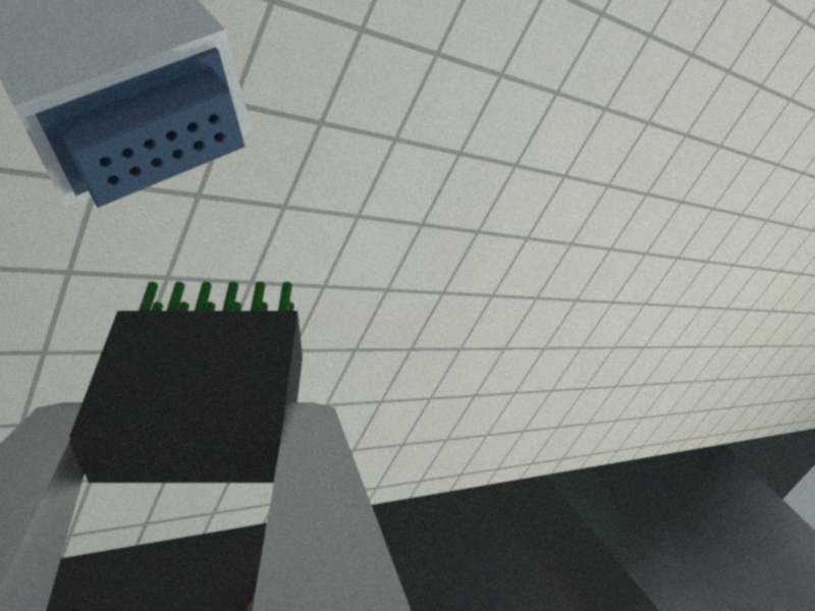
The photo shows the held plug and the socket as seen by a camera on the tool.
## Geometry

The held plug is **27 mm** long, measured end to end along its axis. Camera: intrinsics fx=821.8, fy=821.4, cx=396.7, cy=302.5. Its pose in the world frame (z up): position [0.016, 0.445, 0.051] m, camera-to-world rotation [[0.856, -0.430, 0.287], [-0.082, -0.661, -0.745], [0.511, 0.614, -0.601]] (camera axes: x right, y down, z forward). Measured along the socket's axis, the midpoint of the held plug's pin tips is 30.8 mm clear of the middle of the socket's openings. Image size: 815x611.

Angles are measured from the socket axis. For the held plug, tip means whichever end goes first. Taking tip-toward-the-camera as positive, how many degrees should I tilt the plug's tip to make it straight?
14 degrees
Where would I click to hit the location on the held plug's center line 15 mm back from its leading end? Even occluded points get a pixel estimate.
(201, 378)
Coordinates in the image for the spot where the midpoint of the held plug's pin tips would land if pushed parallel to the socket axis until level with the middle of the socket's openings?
(145, 174)
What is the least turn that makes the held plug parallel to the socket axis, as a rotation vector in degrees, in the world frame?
[7, 30, 0]
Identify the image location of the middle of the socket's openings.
(163, 149)
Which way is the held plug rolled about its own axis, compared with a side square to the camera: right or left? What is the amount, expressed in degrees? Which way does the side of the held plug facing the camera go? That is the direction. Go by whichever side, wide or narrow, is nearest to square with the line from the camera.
18 deg left
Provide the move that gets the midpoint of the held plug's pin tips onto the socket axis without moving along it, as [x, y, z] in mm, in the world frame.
[3.9, 2.9, 0.0]
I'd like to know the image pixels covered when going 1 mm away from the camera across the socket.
5.6
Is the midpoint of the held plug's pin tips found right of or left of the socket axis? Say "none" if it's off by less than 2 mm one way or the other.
left
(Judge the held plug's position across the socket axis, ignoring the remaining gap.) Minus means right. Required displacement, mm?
-4.3 mm
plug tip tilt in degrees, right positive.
28
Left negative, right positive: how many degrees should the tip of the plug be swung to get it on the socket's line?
-28°
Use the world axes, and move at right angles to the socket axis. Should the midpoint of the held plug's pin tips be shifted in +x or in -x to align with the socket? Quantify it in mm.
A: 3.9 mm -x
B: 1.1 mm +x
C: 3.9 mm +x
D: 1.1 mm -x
C
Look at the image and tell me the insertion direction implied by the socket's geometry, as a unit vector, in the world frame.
[0.00, 0.00, -1.00]
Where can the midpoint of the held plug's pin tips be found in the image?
(222, 295)
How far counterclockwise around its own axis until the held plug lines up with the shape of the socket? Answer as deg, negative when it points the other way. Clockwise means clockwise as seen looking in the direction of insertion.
7
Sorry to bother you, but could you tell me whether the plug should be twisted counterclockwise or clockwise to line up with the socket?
Counterclockwise
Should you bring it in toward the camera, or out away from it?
In toward the camera
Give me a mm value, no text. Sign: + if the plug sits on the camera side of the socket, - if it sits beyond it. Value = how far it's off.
-2.1
